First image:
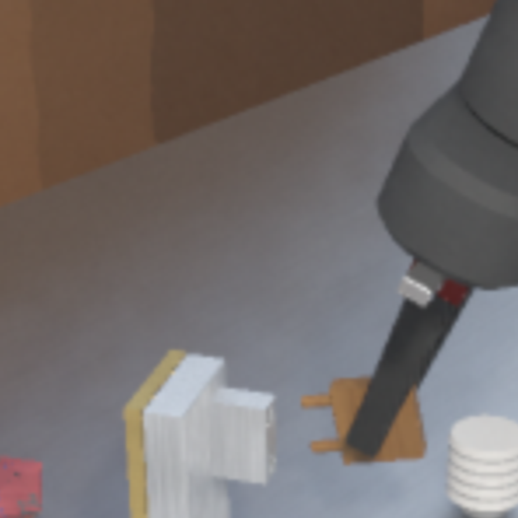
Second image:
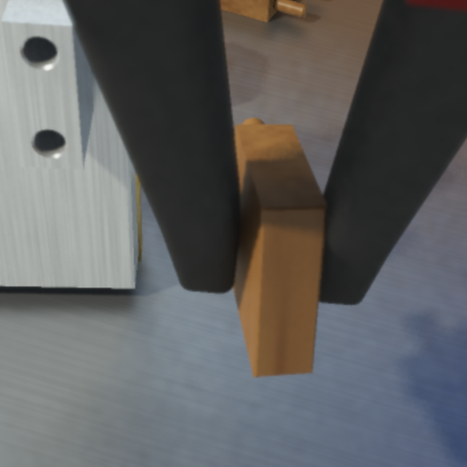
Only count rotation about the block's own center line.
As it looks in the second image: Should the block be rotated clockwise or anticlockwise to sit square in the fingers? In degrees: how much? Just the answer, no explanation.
clockwise, 2 degrees
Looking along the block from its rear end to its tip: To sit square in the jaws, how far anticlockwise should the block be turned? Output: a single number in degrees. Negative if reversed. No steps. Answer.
-2
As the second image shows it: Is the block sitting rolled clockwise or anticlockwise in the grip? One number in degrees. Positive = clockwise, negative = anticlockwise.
-2
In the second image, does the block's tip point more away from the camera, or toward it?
away
